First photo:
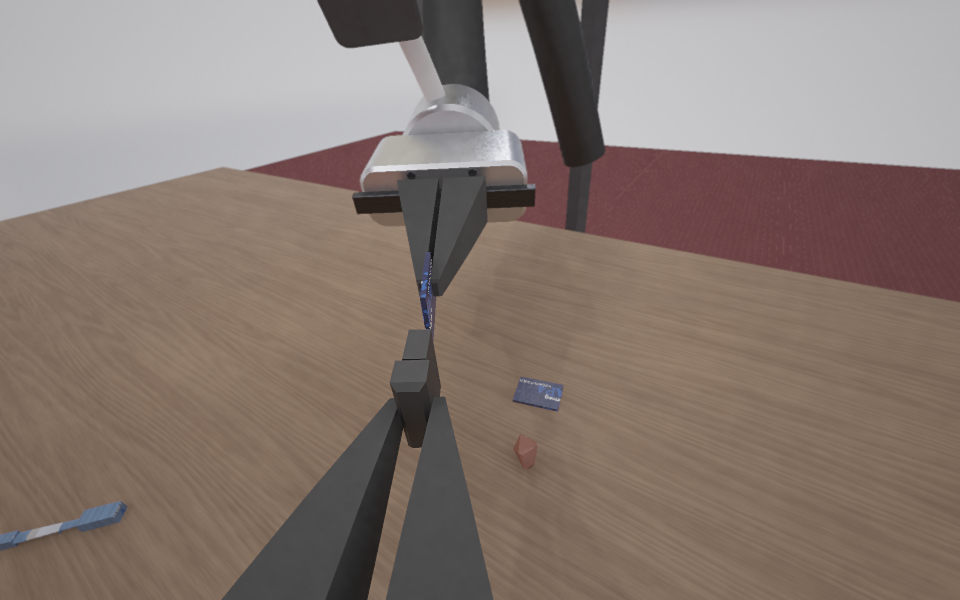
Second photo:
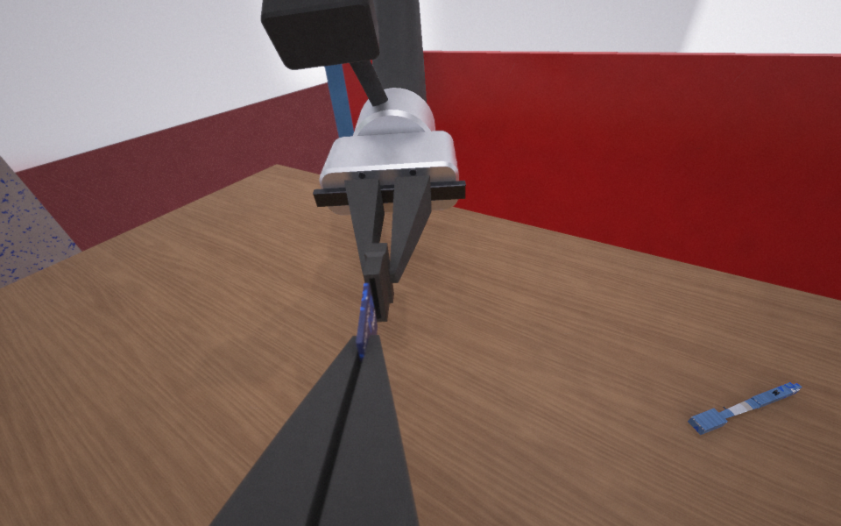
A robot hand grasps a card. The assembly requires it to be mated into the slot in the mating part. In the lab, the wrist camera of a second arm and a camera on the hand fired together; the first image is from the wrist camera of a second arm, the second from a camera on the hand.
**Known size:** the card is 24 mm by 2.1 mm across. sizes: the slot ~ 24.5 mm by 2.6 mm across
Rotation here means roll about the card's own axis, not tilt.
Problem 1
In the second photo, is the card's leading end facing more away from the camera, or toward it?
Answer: away
